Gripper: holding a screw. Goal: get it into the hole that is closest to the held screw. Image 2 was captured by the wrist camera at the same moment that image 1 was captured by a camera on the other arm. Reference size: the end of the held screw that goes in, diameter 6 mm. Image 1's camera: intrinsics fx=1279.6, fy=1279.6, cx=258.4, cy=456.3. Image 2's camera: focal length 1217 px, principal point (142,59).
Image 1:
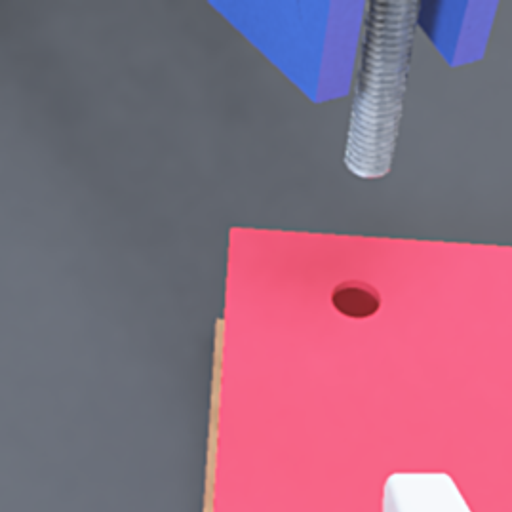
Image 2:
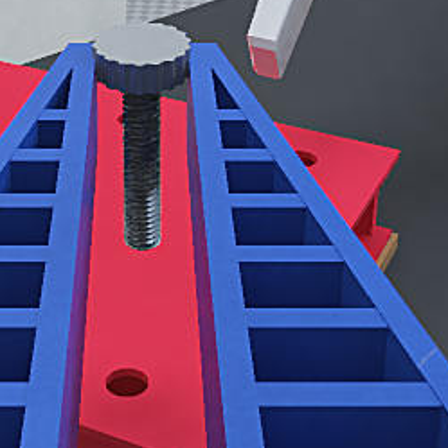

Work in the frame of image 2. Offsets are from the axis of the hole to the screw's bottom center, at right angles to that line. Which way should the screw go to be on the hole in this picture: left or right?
left
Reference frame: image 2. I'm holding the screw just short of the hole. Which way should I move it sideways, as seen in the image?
Left.
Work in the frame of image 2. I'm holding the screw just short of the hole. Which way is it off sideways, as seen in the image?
Right.
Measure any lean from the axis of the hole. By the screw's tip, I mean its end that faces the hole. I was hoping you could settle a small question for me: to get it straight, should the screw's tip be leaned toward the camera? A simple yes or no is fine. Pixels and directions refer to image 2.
Yes
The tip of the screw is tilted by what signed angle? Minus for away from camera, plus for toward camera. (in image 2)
-2°
